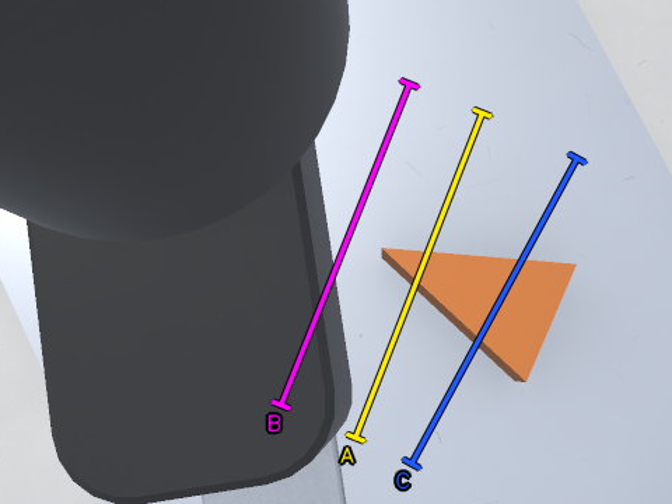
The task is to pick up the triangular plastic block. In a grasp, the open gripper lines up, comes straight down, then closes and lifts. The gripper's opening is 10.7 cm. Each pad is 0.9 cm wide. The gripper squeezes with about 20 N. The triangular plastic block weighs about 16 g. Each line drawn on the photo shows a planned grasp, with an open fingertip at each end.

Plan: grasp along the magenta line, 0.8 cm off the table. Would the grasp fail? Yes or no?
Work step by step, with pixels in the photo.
Open fingertips: [280, 405] and [409, 83]
Way in: clear.
Between the pads: nothing. They close 0.7 cm to the side of it.
Answer: Yes
